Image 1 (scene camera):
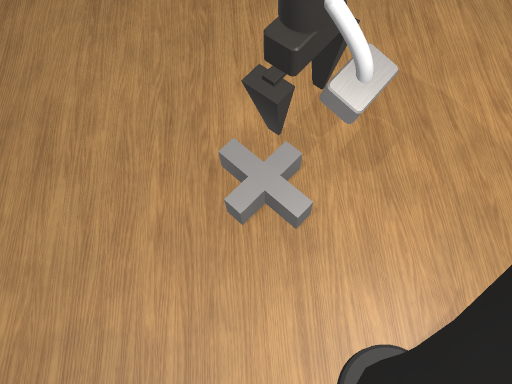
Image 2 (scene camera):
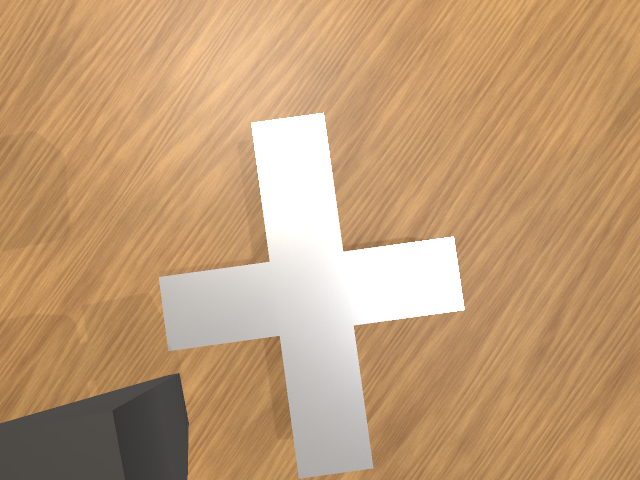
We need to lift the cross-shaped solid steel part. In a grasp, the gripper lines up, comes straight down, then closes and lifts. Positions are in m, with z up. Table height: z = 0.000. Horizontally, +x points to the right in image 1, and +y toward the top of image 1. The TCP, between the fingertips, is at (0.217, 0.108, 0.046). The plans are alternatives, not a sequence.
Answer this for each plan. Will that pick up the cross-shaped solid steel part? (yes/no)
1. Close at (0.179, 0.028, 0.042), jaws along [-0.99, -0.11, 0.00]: no
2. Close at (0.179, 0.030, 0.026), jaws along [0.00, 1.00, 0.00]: yes
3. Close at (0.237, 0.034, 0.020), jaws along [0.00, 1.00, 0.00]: no
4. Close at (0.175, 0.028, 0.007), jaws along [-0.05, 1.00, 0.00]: yes
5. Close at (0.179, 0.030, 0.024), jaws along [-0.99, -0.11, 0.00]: yes
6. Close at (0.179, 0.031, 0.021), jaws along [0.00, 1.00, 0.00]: yes
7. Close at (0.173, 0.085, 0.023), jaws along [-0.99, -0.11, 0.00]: no
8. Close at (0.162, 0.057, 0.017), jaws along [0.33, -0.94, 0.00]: no
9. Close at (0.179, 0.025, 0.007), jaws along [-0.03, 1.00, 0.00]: yes
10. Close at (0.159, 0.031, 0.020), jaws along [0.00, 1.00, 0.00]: no
